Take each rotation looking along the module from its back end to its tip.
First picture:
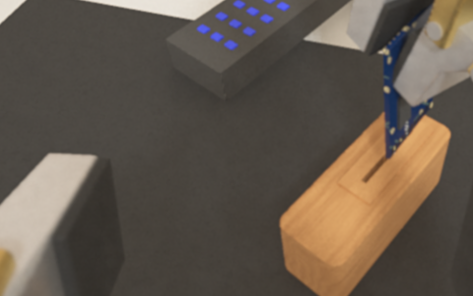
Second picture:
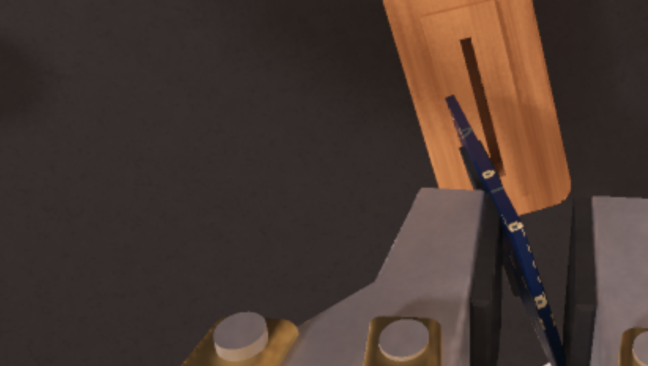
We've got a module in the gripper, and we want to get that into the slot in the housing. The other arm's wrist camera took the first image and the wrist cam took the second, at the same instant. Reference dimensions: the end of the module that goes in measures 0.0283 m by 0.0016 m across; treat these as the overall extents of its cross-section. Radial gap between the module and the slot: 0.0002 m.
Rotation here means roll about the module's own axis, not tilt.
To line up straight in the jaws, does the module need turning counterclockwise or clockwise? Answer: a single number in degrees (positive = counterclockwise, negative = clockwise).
-18
